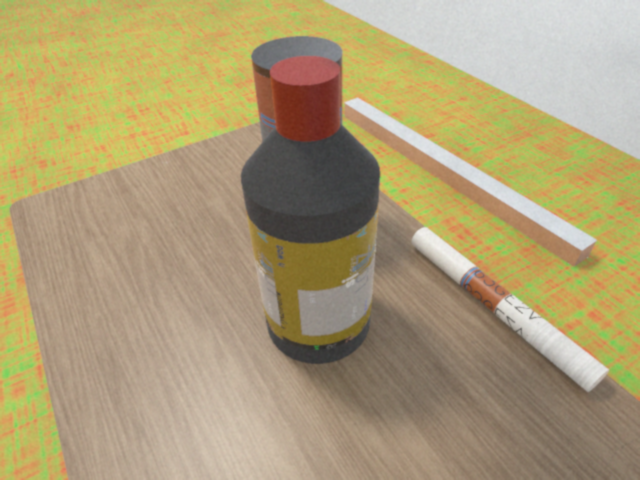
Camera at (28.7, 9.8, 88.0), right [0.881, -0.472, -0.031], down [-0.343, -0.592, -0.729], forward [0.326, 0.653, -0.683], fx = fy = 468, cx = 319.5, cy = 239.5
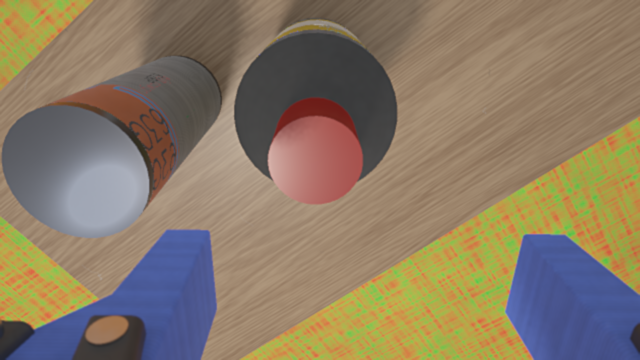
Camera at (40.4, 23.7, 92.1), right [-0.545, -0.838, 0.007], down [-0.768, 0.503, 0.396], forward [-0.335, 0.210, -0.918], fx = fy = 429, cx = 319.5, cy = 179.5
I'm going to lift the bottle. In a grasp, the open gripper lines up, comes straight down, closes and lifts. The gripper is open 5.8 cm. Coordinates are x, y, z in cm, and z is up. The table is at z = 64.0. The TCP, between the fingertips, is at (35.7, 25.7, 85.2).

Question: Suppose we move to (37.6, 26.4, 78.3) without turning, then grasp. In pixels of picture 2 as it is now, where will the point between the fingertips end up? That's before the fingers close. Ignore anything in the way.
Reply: (295, 120)

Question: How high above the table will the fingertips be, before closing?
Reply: 14.3 cm

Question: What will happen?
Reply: It's held firmly, and lifts cleanly.

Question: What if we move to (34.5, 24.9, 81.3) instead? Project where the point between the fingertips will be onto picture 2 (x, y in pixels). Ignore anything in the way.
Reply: (394, 210)

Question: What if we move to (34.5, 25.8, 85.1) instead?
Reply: (390, 315)

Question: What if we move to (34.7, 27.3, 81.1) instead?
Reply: (321, 242)
